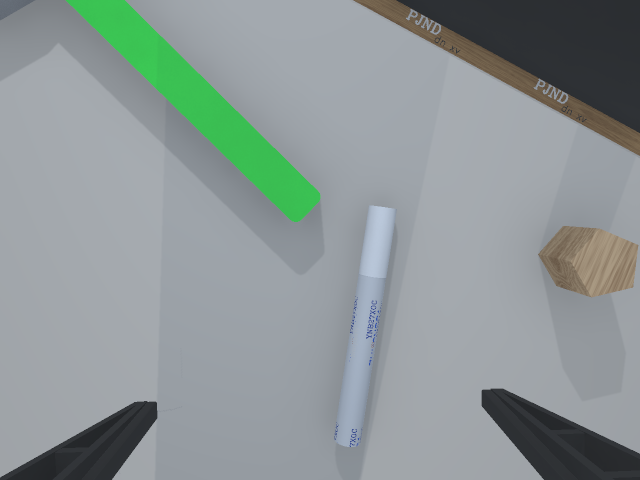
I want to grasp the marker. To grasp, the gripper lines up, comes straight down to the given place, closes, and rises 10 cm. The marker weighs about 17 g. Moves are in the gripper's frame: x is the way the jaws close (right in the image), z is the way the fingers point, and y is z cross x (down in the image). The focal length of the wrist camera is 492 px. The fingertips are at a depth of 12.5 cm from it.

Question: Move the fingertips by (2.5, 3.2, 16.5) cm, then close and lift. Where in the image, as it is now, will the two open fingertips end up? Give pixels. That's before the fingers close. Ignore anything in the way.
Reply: (291, 346) and (429, 341)

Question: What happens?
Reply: It's held firmly, and lifts cleanly.
